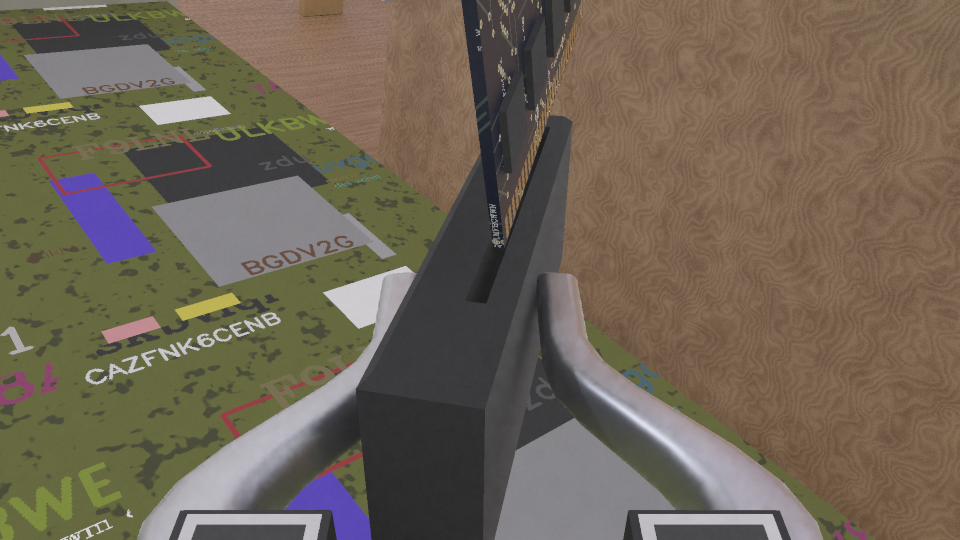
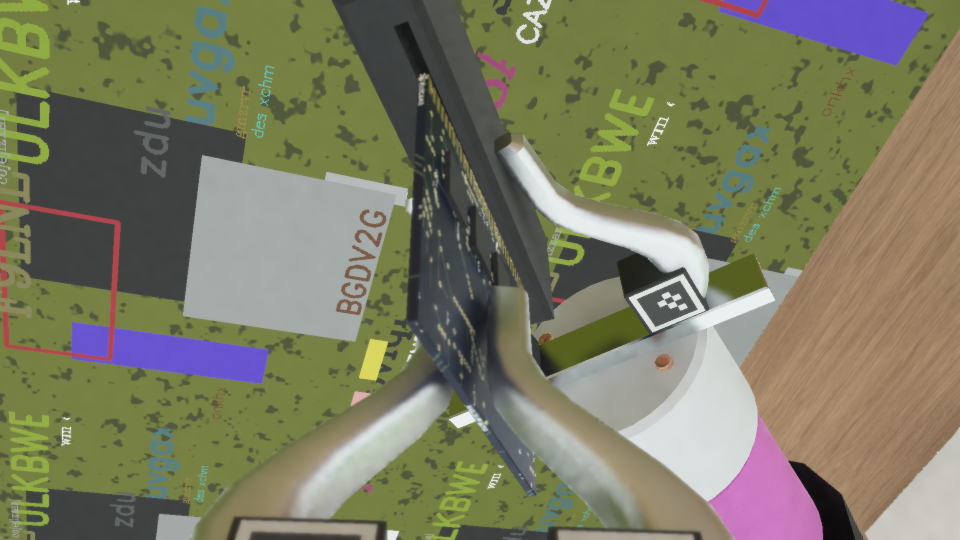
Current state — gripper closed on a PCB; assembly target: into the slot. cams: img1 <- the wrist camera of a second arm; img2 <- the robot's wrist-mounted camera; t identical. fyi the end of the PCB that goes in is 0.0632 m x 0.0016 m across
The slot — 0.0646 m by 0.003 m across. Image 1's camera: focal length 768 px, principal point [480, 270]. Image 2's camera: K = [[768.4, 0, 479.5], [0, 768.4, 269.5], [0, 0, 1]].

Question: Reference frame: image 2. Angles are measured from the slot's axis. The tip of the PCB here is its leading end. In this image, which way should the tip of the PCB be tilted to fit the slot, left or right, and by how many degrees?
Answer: Right, 1.7 degrees

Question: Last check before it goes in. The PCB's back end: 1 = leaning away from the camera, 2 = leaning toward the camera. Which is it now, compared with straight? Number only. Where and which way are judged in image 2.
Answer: 1

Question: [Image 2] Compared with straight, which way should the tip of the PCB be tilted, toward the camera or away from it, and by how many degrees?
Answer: Away from the camera, 14.0°

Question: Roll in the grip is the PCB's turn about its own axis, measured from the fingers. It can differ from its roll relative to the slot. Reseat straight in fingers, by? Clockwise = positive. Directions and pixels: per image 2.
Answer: +18.4°

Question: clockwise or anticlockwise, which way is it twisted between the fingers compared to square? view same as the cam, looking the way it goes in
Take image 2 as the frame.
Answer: anticlockwise

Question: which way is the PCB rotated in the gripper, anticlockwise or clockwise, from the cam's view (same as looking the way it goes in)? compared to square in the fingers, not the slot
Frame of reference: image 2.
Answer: anticlockwise

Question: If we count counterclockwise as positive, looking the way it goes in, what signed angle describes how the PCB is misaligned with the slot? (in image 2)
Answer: -3.1°

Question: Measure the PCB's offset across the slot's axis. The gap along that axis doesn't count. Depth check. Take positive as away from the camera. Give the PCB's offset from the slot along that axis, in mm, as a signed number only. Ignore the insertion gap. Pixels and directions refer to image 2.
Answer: -1.8

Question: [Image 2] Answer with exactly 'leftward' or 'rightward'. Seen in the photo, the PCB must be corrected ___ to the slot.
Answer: leftward

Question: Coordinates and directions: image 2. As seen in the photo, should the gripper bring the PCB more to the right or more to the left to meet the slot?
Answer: It should bring it more to the left.

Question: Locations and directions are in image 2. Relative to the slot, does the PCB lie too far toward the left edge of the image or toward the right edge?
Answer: It lies too far toward the right edge.
